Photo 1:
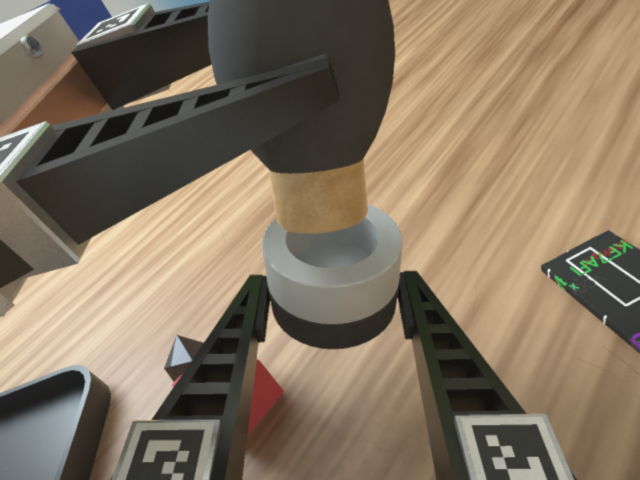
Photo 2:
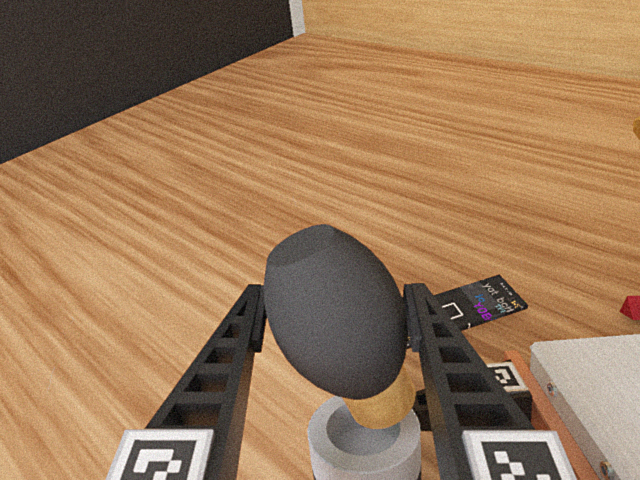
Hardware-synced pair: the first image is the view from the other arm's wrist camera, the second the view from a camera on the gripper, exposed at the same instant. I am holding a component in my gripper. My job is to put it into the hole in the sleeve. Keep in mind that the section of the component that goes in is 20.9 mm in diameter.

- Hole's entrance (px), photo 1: (331, 236)
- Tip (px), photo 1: (322, 218)
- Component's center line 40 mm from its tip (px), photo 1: (299, 26)
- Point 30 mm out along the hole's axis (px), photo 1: (329, 126)
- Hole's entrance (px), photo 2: (363, 426)
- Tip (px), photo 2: (383, 401)
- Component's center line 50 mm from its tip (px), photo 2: (314, 271)
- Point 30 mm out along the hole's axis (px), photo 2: (356, 346)
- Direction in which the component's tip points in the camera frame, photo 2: [0.42, 0.82, 0.38]
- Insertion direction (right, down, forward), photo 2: [0.10, 0.93, 0.35]
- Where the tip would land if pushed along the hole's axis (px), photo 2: (385, 429)
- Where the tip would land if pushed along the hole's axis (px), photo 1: (324, 254)
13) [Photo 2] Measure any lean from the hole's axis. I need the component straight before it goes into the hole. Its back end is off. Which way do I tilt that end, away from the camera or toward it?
Away from the camera.
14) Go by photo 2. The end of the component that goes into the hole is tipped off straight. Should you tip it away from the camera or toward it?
toward
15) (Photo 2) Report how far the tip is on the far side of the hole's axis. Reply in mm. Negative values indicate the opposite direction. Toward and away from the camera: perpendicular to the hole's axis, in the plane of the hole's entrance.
-2
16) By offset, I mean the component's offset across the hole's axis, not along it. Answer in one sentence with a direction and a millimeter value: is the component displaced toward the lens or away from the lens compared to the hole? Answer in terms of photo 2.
It is displaced 2 mm toward the lens.
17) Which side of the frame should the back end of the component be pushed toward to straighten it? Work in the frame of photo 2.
Right
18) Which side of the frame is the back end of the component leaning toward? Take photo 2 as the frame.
Left
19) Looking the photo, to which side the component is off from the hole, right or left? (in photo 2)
Right
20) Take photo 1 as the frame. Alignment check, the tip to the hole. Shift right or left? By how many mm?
Right, 2 mm
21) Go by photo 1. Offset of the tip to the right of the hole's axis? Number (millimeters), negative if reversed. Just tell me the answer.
-2
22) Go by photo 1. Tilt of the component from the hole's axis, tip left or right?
Right
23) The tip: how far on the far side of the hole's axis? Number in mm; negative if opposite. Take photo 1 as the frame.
-7
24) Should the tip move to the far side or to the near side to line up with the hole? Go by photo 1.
Far side
